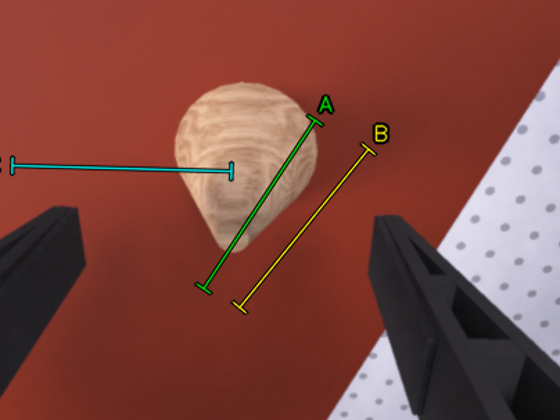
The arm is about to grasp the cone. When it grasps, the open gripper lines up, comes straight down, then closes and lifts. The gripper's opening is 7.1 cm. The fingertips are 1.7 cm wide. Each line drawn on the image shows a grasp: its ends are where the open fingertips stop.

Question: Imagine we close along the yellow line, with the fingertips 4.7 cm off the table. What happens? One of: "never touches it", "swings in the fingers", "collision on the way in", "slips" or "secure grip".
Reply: never touches it
